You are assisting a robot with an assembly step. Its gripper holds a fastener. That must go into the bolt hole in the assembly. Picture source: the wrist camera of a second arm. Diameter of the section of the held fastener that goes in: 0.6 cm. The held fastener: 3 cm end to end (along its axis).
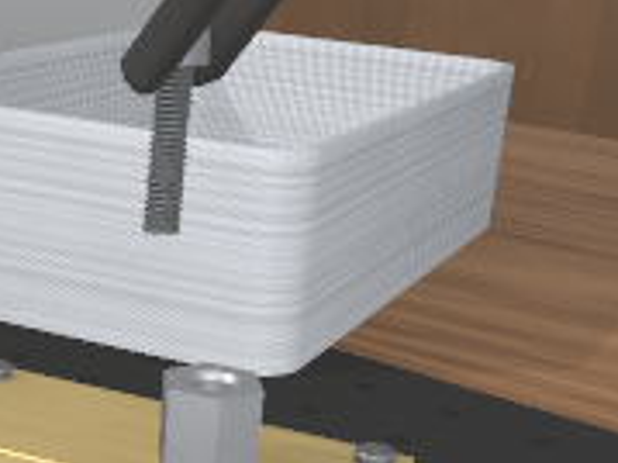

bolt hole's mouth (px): (213, 380)
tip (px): (160, 232)
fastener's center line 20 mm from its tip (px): (173, 95)
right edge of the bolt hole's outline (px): (234, 381)
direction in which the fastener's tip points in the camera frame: [-0.10, 0.92, 0.38]
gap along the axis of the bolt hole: 20.8 mm
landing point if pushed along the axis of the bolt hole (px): (153, 361)
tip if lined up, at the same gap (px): (223, 248)

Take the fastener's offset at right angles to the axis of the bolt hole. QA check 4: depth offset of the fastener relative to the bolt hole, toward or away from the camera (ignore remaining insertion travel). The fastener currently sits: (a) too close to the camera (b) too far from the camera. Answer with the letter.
b

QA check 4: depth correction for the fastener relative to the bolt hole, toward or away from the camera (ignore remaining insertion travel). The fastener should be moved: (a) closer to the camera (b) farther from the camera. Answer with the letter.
a
